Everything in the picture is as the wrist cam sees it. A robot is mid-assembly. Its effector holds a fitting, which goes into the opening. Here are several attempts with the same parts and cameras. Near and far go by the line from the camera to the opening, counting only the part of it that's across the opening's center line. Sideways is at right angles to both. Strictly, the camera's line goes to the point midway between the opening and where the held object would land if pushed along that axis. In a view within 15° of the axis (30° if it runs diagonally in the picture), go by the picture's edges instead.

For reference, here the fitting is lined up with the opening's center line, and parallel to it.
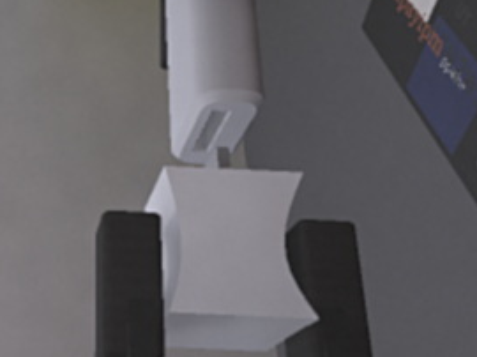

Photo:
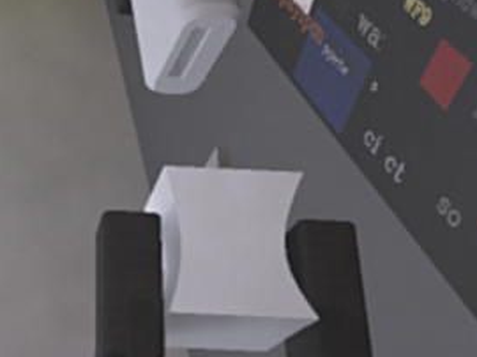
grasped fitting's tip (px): (212, 164)
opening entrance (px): (187, 54)
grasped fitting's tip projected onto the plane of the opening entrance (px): (192, 68)

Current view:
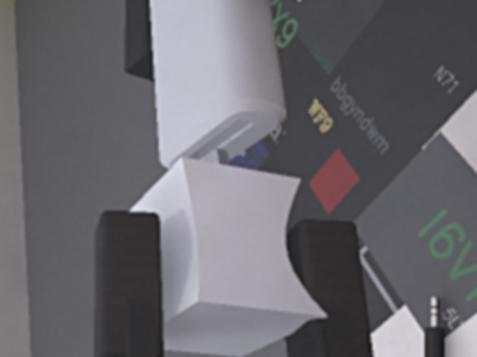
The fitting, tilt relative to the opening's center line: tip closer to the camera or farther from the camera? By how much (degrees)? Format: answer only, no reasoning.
farther, 2 degrees
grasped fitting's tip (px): (201, 167)
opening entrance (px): (217, 142)
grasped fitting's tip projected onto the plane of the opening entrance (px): (200, 153)

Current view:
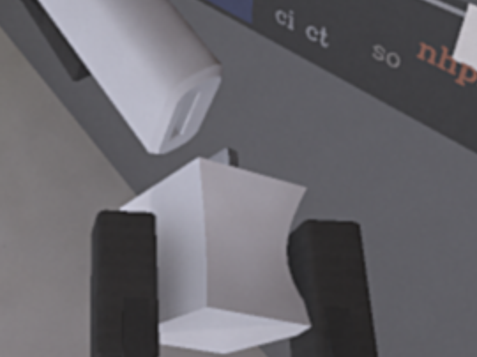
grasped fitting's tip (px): (207, 164)
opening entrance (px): (183, 118)
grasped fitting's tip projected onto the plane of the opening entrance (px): (173, 120)

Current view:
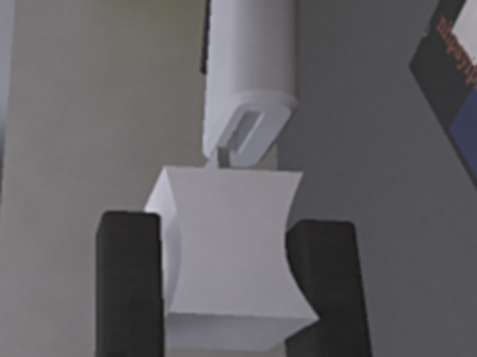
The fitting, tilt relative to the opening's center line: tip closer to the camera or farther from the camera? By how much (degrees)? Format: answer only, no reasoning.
closer, 3 degrees
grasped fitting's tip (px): (212, 164)
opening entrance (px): (242, 133)
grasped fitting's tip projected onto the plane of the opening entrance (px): (214, 125)
